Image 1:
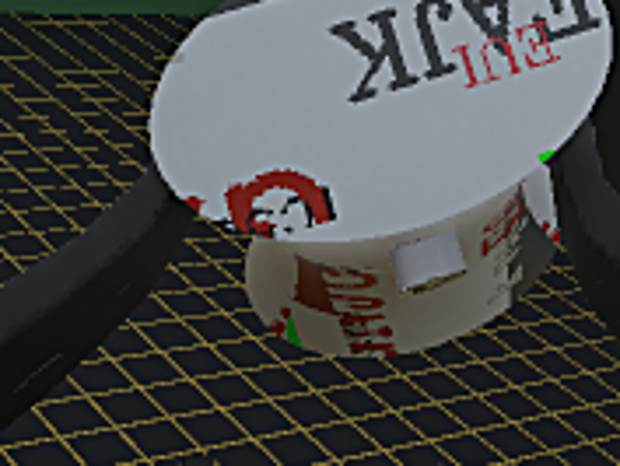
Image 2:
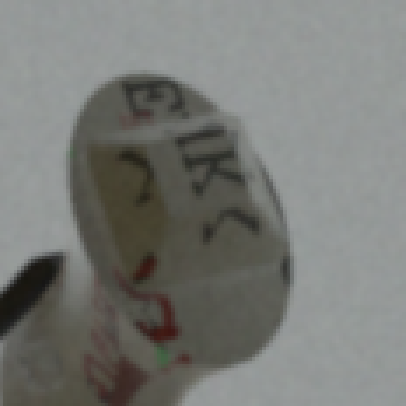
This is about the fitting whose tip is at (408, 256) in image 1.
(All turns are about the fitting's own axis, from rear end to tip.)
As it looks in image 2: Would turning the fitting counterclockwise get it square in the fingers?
yes
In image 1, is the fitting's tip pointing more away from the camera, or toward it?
away
